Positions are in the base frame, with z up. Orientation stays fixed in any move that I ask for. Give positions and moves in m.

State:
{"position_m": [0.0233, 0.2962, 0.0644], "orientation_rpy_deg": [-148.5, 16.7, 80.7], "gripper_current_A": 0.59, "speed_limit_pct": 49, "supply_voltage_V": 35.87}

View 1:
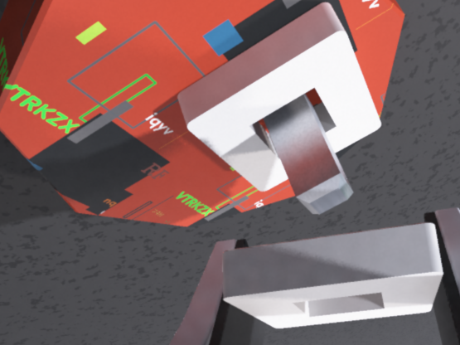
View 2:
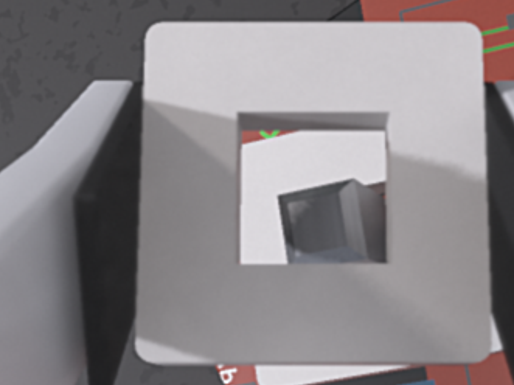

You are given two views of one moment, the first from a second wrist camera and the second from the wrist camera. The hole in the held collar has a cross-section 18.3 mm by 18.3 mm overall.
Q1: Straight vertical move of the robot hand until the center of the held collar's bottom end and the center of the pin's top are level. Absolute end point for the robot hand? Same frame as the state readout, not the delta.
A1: [0.0233, 0.2962, 0.0490]
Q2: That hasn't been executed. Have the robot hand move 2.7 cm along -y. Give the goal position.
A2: [0.0233, 0.2692, 0.0644]
